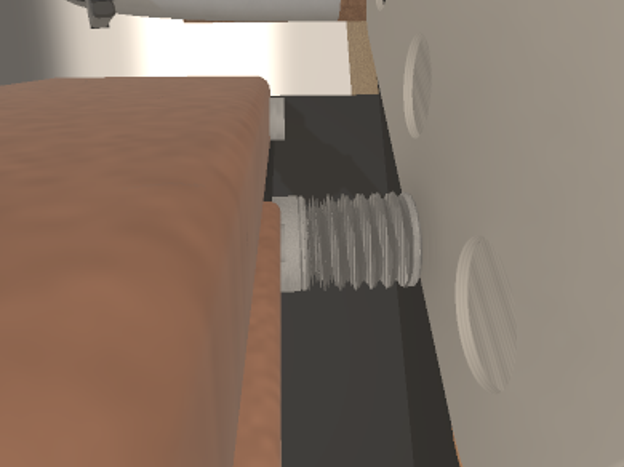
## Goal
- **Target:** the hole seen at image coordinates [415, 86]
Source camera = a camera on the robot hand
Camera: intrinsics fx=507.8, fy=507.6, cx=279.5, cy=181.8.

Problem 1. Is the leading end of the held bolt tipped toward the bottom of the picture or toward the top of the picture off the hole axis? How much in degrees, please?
1.8 degrees up
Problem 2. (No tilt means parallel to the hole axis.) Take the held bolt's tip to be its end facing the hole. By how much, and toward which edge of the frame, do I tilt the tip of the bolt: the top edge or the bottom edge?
1.8° toward the bottom edge
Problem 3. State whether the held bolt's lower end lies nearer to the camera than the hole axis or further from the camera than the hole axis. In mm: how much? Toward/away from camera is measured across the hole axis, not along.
2 mm further
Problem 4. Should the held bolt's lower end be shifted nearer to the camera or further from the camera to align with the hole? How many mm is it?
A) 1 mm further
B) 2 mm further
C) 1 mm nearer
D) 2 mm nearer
D
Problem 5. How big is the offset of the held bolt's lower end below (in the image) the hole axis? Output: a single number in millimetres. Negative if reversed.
31
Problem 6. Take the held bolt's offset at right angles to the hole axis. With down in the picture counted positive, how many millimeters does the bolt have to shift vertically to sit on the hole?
-31 mm
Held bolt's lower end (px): (410,238)
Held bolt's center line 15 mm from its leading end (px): (337,241)
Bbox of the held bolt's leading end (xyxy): [401, 194, 422, 283]
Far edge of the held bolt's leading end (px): (401,232)
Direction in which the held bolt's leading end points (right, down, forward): [1.00, -0.04, -0.02]
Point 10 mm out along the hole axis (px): (365,86)
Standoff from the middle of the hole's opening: 0 mm
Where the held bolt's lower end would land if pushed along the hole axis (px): (413,238)
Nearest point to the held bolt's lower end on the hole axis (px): (413,86)
